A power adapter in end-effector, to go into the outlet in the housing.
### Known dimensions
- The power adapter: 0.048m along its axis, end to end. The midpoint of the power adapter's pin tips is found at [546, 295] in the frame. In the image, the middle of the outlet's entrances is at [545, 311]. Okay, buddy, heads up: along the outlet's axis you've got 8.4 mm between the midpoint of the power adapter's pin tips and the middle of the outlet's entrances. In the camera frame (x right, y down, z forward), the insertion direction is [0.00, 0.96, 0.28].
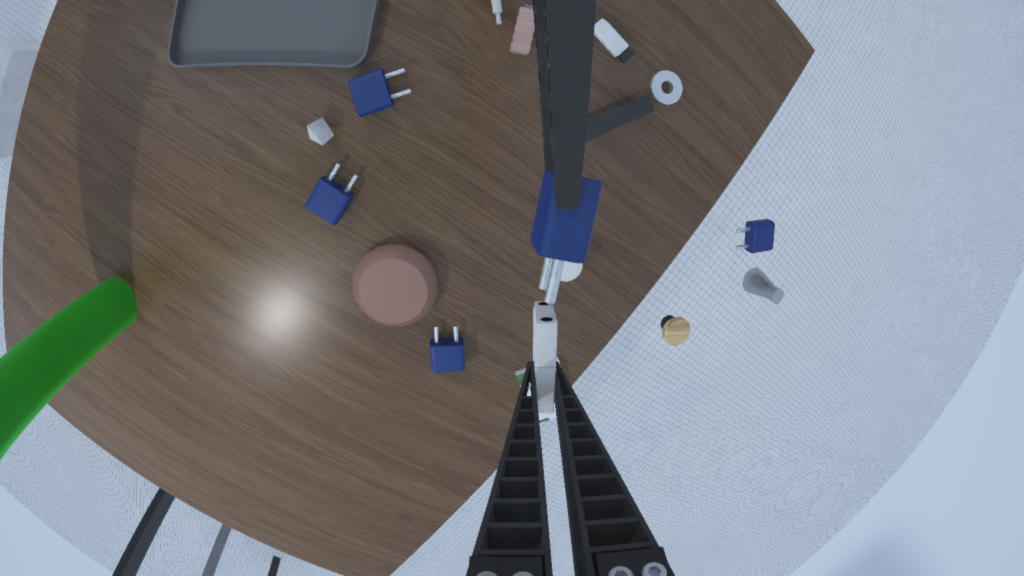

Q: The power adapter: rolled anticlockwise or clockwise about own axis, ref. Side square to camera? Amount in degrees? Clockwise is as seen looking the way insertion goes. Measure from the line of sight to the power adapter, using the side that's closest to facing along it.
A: Anticlockwise, 11°
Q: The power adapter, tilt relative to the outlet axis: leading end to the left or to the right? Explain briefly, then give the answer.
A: Leading end at [546, 295]
30 mm back along its center line: [561, 221]
If it were straight, that would be at [547, 220]
The difference has a component of 14.5 px to the right
At about 2.61 px/mm, that's 14.5 / 2.61 = 5.6 mm
Its back end leans asin(5.6 / 30) = 11° that way, so its leading end points to the left
=> Left
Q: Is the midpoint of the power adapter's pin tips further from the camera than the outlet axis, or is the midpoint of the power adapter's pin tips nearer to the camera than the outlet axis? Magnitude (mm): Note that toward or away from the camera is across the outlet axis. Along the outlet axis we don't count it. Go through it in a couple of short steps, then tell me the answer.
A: Leading end at [546, 295], outlet at [545, 311]
Gap along the axis ≈ 8.4 mm
Pushed straight in, it lands at [545, 315]
Its miss has a component of 4.1 px nearer to the camera
Scale that way ≈ 0.83 px/mm
Offset = 4.1 / 0.83 = 4.9 mm
=> Nearer, 4.9 mm
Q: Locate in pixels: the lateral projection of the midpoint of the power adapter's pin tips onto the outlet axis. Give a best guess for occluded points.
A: [545, 291]
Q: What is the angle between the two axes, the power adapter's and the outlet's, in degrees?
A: 11°
